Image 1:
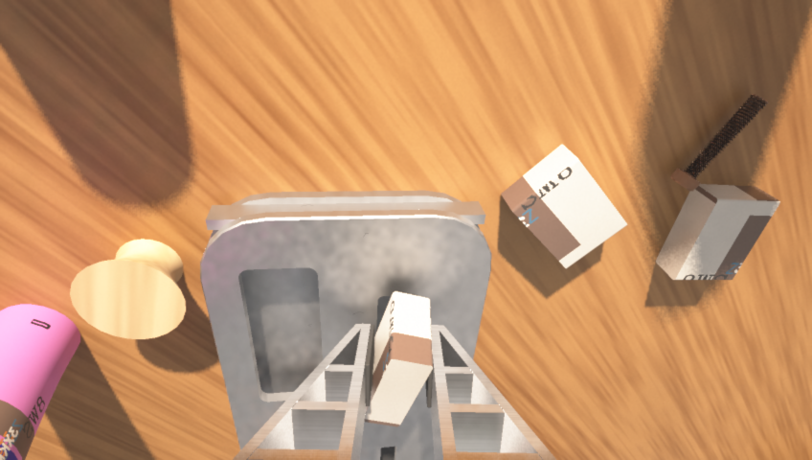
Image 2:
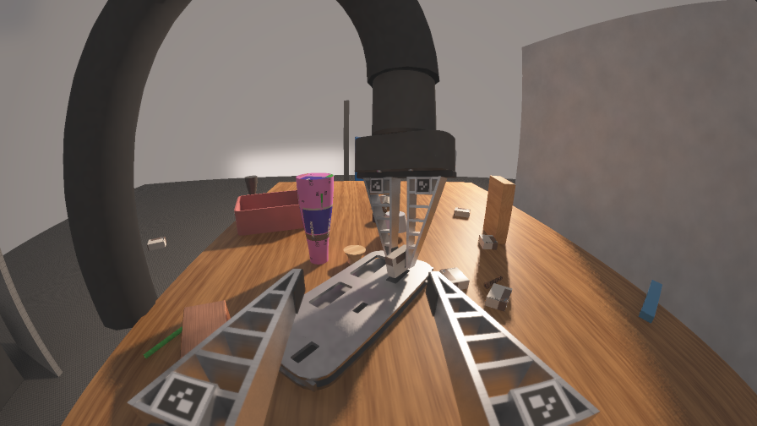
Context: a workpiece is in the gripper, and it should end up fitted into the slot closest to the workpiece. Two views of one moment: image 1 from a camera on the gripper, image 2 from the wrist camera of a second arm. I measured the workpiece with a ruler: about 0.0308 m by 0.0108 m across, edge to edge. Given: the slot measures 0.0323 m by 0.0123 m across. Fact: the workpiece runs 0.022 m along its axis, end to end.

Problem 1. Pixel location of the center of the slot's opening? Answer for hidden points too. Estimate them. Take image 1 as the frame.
(396, 335)
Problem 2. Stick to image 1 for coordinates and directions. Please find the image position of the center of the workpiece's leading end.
(397, 328)
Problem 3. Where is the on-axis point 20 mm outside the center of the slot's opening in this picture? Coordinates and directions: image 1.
(404, 388)
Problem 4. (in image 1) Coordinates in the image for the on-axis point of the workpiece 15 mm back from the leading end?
(395, 372)
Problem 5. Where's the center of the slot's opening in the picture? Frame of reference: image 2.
(398, 275)
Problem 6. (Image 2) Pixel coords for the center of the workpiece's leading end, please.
(400, 269)
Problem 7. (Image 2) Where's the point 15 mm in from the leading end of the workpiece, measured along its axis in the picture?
(399, 257)
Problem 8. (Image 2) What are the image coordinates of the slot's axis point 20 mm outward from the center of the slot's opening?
(399, 258)
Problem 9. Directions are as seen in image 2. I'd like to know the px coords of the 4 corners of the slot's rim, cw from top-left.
(385, 280), (400, 267), (410, 270), (395, 283)
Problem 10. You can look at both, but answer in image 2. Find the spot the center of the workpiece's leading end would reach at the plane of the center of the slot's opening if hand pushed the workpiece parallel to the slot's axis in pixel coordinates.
(400, 272)
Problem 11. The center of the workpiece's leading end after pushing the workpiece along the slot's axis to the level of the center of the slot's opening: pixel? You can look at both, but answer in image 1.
(395, 321)
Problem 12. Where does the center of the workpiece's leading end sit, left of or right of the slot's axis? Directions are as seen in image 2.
Right
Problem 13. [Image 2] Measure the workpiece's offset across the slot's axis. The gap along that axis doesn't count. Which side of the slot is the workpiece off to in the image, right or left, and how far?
Right, 2 mm
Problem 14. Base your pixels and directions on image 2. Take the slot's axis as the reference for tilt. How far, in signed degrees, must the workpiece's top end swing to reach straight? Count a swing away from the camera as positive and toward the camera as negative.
+2.7°
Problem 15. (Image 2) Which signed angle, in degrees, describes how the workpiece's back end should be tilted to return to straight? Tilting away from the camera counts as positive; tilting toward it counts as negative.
+2.7°
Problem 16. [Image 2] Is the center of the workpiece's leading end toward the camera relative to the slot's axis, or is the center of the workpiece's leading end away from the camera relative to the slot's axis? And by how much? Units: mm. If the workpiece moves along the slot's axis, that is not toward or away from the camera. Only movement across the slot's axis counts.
6 mm away
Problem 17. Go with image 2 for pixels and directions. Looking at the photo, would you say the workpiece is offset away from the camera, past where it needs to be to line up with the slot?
Yes
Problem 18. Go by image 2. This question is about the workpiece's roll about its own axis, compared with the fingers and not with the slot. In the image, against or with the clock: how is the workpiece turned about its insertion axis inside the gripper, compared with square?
with the clock
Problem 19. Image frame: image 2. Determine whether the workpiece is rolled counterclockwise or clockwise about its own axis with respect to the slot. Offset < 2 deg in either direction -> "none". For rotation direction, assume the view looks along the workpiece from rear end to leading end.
Clockwise
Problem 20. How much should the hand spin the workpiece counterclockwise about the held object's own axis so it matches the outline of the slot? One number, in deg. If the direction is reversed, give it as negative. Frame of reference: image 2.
12.8
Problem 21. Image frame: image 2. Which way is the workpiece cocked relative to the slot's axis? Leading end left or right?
Right
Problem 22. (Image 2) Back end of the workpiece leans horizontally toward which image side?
Left
